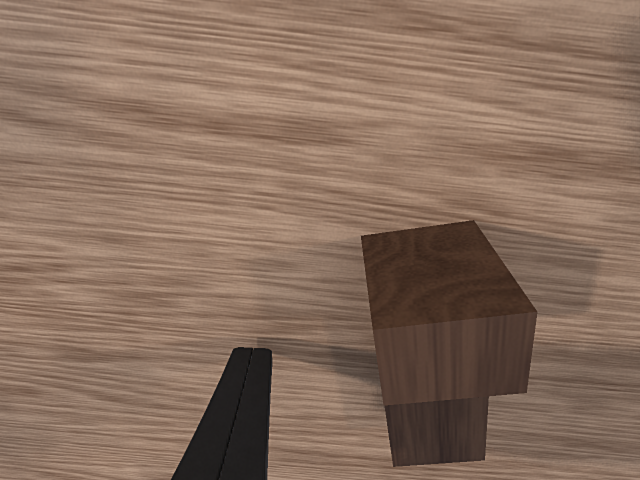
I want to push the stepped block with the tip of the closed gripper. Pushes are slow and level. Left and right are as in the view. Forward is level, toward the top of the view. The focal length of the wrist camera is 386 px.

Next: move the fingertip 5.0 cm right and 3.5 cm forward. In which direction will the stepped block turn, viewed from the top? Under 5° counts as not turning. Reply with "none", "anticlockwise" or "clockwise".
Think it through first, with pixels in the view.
The push goes from (253, 353) to (425, 264).
In the view, it goes mostly right.
The center of mass is at (431, 352). Projected to the push's height, it's at (425, 333).
The push's line passes above the center of mass.
Pushing right, above the center of mass, turns it clockwise.
Answer: clockwise
